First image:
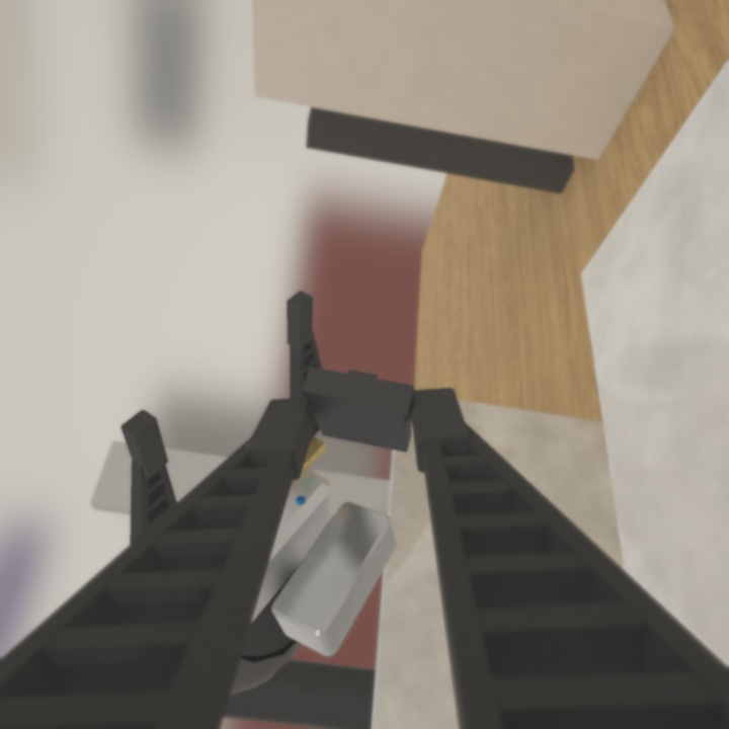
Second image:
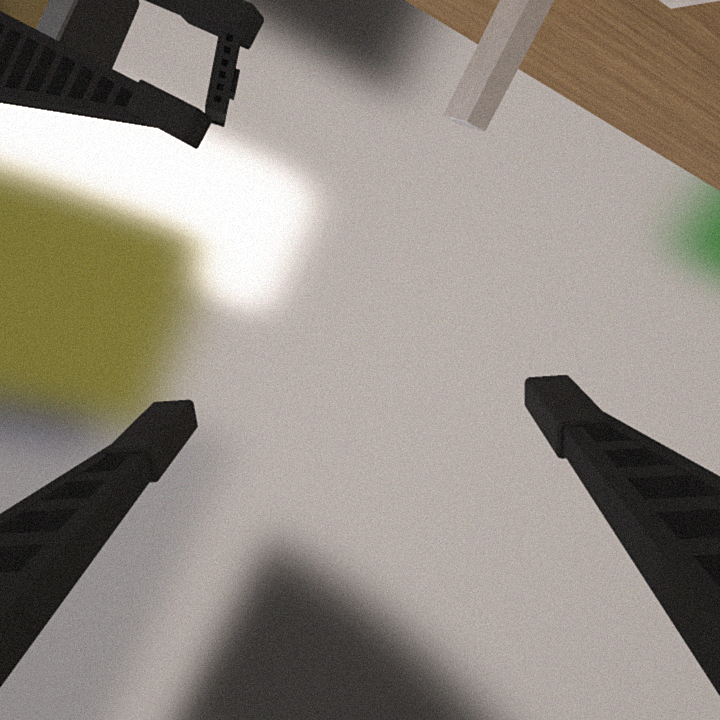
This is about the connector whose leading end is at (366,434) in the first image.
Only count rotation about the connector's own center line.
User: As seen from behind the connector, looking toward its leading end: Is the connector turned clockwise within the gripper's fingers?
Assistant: yes
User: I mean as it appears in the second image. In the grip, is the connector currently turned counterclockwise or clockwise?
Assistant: counterclockwise
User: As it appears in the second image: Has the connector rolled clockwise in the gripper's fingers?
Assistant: no
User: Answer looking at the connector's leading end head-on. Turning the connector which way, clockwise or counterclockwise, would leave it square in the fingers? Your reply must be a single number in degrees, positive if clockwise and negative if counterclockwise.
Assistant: 16
